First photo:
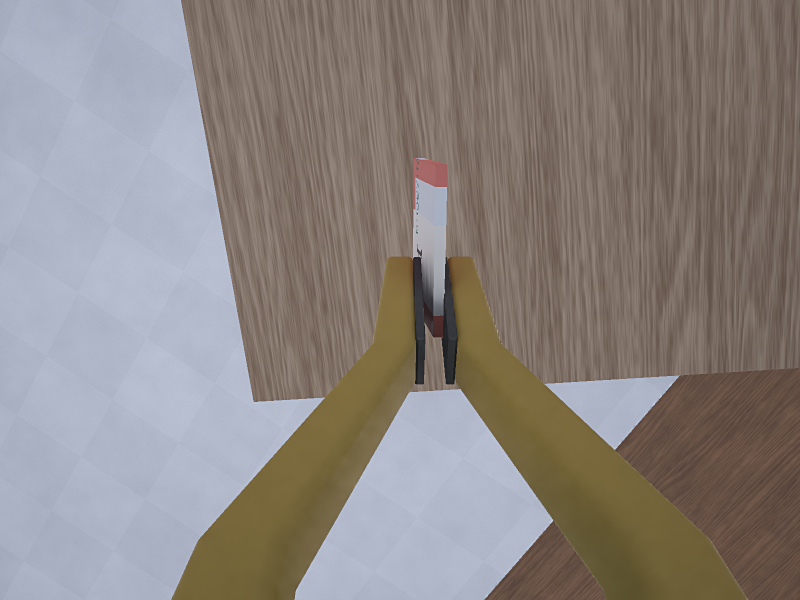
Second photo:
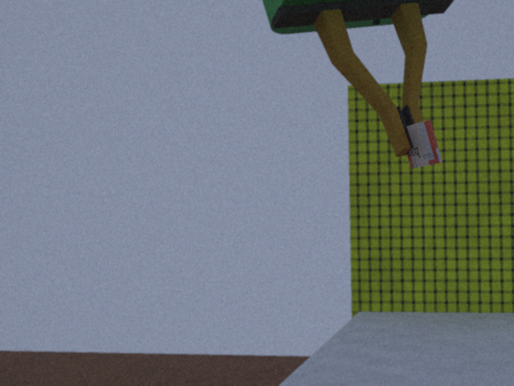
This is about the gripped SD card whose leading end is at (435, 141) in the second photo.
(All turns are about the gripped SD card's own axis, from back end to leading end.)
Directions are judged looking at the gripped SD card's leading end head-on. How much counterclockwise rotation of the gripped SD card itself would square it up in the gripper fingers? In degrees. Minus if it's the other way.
-7.8
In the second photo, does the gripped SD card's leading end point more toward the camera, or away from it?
toward
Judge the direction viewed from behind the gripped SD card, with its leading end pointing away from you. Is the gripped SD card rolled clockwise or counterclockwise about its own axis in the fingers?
clockwise
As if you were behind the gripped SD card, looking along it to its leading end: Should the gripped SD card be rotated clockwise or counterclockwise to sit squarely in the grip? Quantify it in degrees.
counterclockwise, 7.8°
